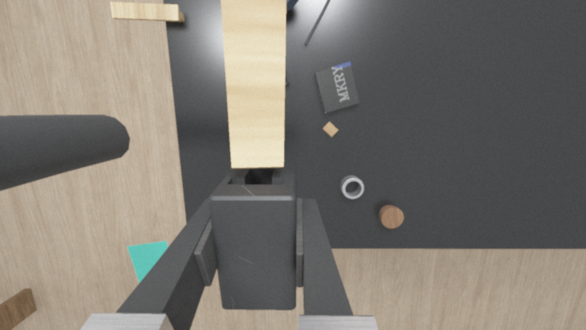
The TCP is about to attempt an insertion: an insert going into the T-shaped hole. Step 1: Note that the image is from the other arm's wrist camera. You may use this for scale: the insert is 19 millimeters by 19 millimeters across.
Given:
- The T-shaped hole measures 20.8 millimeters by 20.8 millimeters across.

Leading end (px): x=257, y=160
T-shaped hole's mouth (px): x=259, y=174
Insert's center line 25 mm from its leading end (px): x=256, y=97
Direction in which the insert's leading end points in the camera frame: [-0.03, 0.94, 0.34]
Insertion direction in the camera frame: [0.01, 0.95, 0.30]
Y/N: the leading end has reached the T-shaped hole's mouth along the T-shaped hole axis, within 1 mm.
No
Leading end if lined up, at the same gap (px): x=258, y=162
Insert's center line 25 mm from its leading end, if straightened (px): x=254, y=97
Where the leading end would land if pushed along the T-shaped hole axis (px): x=258, y=172
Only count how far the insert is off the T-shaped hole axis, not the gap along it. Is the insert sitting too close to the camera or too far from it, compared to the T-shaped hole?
Too far
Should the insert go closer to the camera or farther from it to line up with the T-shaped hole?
Closer
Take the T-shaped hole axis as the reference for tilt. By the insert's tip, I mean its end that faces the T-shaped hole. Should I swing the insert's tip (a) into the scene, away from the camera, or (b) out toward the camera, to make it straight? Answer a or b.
b
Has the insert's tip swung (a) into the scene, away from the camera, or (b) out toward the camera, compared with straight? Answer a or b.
a
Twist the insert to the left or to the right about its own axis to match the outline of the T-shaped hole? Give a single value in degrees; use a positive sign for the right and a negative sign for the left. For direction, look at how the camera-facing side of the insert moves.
-10
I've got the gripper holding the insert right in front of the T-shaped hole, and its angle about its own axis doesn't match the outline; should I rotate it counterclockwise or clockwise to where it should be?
Rotate it 10° clockwise.
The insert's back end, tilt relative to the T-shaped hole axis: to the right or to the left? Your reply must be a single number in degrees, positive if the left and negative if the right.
-2
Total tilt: 3 degrees
